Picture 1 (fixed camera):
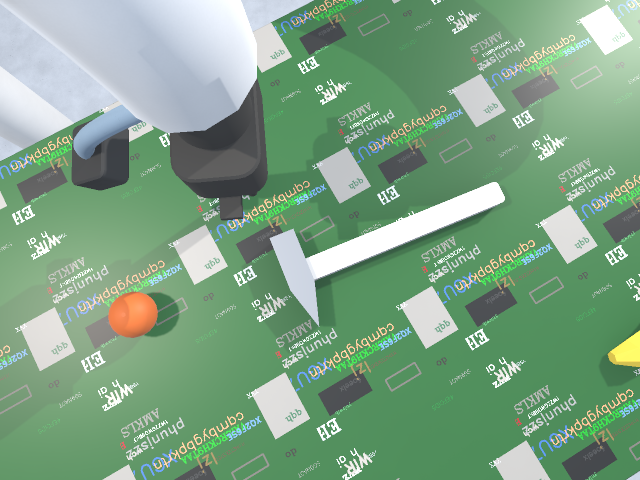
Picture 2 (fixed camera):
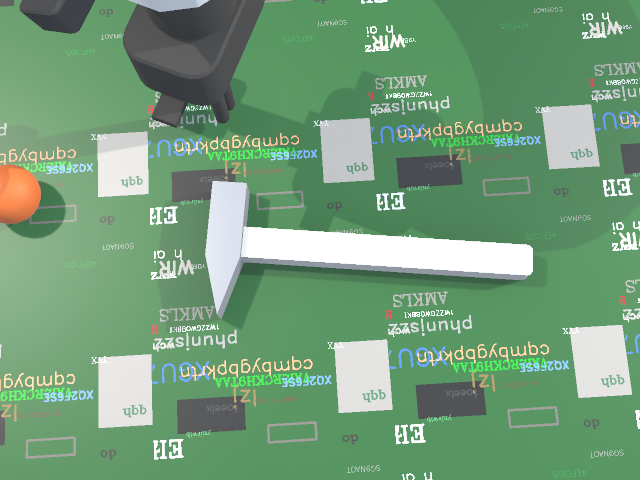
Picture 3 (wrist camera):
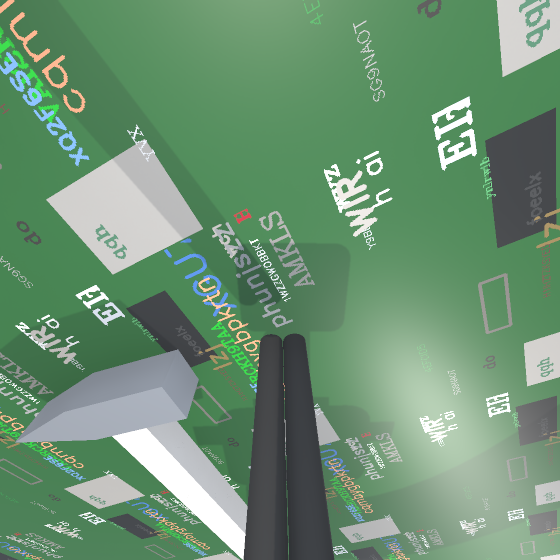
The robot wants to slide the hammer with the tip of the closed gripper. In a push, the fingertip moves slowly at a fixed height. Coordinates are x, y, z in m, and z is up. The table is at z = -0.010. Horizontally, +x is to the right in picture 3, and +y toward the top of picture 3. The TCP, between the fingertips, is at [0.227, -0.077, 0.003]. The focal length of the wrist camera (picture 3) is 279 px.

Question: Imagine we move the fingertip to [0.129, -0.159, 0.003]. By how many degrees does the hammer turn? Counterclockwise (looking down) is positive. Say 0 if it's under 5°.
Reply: -30

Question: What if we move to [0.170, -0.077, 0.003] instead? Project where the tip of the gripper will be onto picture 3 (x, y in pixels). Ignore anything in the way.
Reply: [161, 342]

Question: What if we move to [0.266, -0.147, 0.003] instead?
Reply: [346, 430]

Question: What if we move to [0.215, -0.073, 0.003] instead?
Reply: [256, 335]

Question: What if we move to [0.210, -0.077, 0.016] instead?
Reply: [244, 362]
